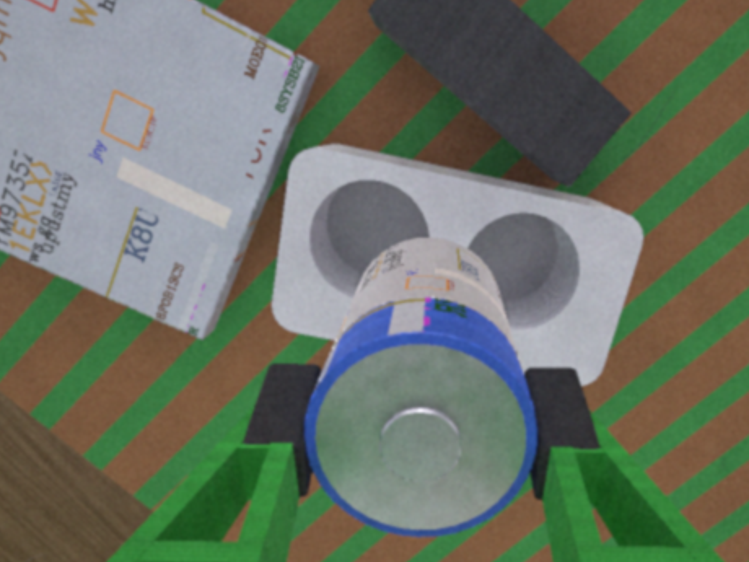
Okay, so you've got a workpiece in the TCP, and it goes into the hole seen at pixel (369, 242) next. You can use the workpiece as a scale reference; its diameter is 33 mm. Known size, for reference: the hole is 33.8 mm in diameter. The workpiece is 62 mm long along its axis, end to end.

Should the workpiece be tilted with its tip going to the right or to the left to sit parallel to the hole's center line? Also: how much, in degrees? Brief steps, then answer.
Tip at (428, 309)
50 mm back along its center line: (422, 407)
If it were straight, that would be at (428, 394)
The difference has a component of 6.2 px to the left
At about 6.43 px/mm, that's 6.2 / 6.43 = 1.0 mm
Its back end leans asin(1.0 / 50) = 1° that way, so its tip points to the right
Answer: Left, 1°

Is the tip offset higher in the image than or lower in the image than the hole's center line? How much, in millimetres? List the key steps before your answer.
Tip at (428, 309), hole at (369, 242)
Gap along the axis ≈ 40.5 mm
Pushed straight in, it lands at (427, 272)
Its miss has a component of 30.1 px toward the bottom of the picture
Scale that way ≈ 3.53 px/mm
Offset = 30.1 / 3.53 = 8.5 mm
Answer: Lower, 8.5 mm

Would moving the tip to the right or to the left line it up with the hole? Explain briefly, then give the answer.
Tip at (428, 309), hole at (369, 242)
Gap along the axis ≈ 40.5 mm
Pushed straight in, it lands at (427, 272)
Its miss has a component of 57.6 px to the right
Scale that way ≈ 3.55 px/mm
Offset = 57.6 / 3.55 = 16.2 mm
Answer: Left

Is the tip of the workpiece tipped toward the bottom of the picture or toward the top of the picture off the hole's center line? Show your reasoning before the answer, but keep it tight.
Tip at (428, 309)
50 mm back along its center line: (422, 407)
If it were straight, that would be at (428, 394)
The difference has a component of 13.7 px toward the bottom of the picture
At about 5.92 px/mm, that's 13.7 / 5.92 = 2.3 mm
Its back end leans asin(2.3 / 50) = 3° that way, so its tip points toward the top of the picture
Answer: Up
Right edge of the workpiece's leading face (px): (500, 310)
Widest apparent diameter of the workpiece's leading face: 145 px
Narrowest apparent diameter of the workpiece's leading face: 138 px
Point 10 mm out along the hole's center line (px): (366, 248)
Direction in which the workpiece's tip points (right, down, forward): [0.02, -0.39, 0.92]
